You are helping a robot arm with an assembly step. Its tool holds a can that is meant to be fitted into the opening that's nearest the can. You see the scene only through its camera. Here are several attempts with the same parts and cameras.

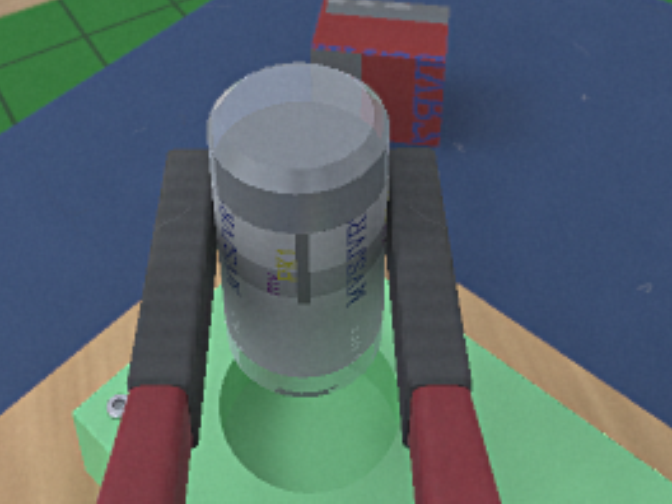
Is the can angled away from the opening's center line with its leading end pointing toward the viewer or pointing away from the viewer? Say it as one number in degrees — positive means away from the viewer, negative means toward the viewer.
0

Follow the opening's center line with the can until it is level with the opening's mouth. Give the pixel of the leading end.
(306, 401)

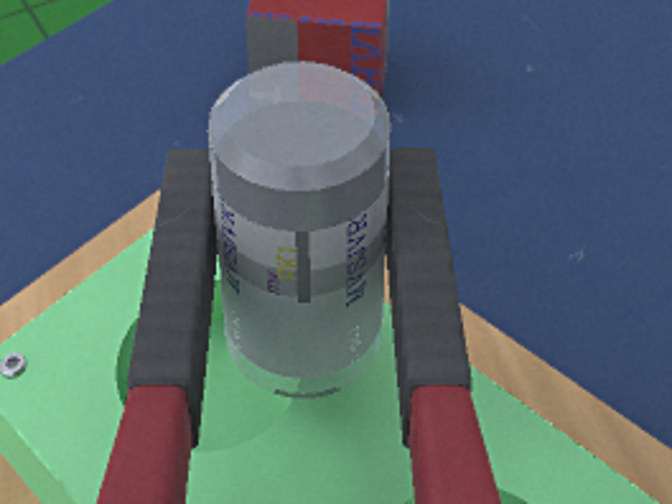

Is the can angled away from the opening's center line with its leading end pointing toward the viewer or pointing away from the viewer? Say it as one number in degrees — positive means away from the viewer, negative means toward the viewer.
0

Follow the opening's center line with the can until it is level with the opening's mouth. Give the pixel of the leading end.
(304, 365)

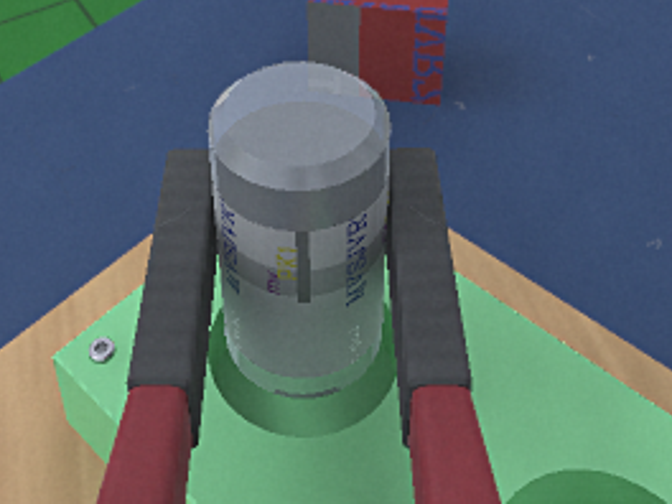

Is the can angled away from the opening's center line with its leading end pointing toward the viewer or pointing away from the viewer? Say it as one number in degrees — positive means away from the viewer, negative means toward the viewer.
0

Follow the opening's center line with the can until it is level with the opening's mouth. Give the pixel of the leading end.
(304, 343)
